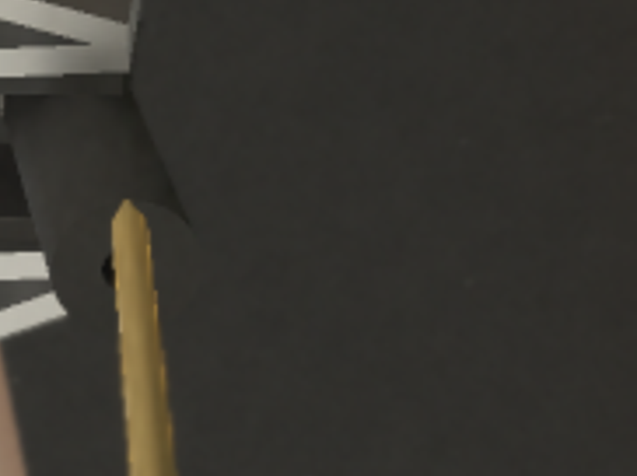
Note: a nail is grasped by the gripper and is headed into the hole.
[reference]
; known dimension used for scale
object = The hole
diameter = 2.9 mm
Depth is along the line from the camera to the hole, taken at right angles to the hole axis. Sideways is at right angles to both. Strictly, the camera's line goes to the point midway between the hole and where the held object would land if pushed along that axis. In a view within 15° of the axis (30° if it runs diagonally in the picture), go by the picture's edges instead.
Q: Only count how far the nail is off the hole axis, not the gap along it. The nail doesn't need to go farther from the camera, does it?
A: Yes, it does.
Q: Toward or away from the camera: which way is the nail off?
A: Toward the camera
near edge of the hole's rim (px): (118,248)
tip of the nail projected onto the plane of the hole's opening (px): (115,173)
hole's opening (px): (126,269)
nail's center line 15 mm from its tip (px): (140,343)
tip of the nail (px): (126,201)
